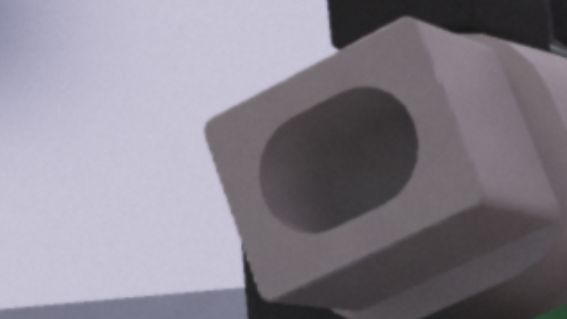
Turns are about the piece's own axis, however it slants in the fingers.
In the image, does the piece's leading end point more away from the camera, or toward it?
toward
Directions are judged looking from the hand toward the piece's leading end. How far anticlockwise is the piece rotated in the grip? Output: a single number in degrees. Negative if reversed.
-16.0
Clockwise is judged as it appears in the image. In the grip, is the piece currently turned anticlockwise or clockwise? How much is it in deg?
16.0° anticlockwise
